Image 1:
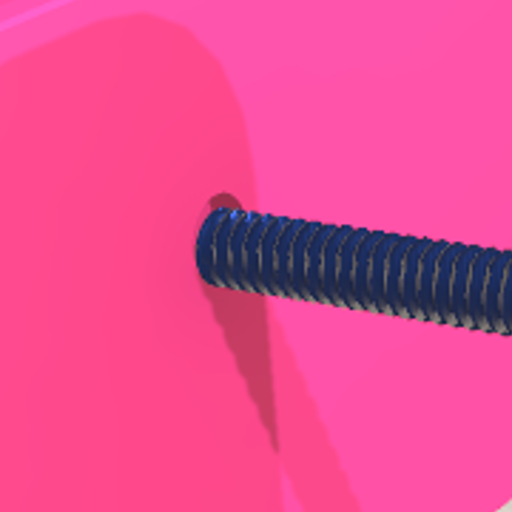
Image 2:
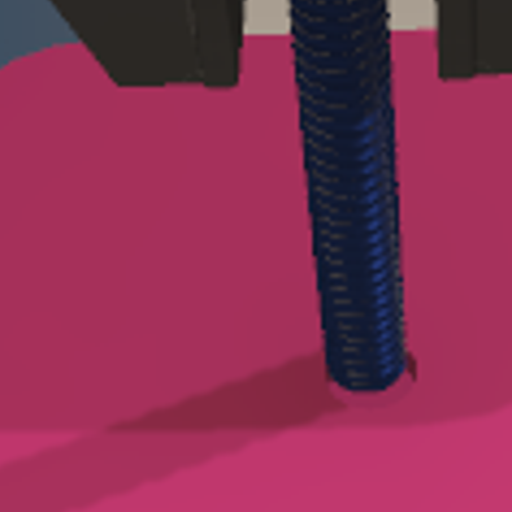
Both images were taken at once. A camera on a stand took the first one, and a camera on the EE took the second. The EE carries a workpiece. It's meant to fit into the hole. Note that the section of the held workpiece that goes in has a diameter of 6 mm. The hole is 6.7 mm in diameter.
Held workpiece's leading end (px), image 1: (216, 246)
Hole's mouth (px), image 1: (219, 238)
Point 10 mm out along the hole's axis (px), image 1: (335, 257)
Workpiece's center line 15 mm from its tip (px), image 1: (392, 274)
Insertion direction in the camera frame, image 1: [-0.83, -0.14, 0.53]
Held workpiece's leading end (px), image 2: (366, 363)
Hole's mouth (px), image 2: (371, 371)
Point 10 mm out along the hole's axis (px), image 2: (364, 282)
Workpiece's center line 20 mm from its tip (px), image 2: (351, 172)
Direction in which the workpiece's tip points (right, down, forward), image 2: [0.02, 0.76, 0.65]
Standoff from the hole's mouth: 0 mm
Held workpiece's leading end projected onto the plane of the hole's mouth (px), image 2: (366, 365)
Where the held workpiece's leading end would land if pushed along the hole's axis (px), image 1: (215, 245)

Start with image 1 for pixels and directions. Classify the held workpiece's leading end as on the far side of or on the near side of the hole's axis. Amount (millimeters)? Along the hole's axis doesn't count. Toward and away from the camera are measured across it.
0 mm

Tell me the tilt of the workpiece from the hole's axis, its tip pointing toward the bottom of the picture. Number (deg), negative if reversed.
0
